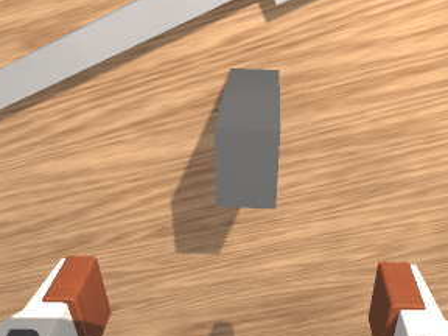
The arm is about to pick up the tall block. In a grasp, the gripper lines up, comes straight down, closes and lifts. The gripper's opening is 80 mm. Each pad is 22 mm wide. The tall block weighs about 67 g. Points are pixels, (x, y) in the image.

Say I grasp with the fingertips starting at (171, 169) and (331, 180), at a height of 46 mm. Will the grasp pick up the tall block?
Yes.
